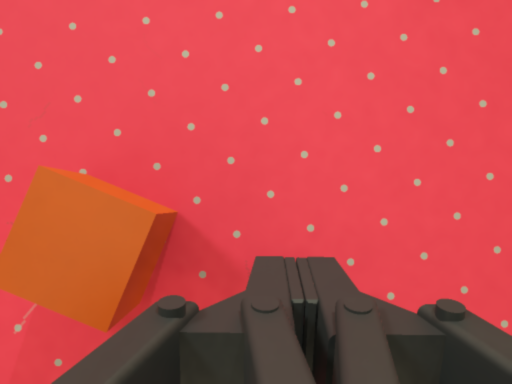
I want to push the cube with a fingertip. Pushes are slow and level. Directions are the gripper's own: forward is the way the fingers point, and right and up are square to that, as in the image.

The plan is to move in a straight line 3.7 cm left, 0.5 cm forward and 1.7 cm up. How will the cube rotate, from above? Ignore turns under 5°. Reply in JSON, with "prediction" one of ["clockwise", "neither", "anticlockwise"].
{"prediction": "anticlockwise"}

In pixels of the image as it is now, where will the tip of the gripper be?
(132, 218)

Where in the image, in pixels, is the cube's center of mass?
(95, 242)

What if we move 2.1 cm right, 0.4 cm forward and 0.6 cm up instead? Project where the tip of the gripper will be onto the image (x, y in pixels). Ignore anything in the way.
(382, 265)

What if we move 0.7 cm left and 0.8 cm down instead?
(262, 327)

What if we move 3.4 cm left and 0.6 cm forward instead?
(150, 283)
